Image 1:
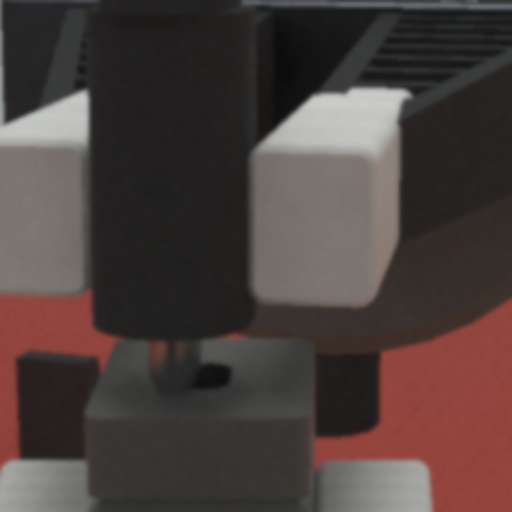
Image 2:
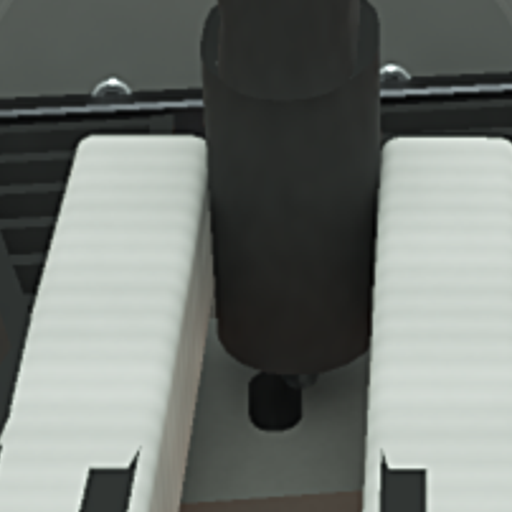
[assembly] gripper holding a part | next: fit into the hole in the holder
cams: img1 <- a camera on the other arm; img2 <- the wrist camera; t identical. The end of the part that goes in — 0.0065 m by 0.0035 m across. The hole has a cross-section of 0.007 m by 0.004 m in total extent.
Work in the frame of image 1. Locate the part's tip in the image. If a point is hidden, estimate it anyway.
(176, 386)

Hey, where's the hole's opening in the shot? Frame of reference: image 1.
(206, 375)

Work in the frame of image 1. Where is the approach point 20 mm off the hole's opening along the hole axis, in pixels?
(202, 130)

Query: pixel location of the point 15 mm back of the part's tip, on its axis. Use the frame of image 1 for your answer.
(174, 197)

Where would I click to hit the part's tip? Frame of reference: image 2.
(302, 366)

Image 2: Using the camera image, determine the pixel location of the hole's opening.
(275, 400)

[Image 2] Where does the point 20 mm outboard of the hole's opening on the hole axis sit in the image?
(267, 172)

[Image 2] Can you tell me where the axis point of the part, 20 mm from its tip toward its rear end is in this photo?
(294, 147)

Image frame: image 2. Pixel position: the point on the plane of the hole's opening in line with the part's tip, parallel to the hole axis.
(302, 369)

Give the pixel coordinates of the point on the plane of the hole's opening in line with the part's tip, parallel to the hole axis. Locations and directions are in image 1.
(176, 389)

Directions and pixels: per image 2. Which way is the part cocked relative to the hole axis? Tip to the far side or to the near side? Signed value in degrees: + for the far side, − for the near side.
2.3

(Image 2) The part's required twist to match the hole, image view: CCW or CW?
CCW

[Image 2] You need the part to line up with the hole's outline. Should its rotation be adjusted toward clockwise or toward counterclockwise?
It should be adjusted toward counterclockwise.

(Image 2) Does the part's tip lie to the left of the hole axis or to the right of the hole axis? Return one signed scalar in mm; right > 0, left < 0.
2.1

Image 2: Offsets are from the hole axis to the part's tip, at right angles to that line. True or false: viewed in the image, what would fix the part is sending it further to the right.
False

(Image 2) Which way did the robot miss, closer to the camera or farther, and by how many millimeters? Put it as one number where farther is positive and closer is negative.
+3.4 mm

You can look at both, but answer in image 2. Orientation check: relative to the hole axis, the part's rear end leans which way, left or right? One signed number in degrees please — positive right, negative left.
-0.4
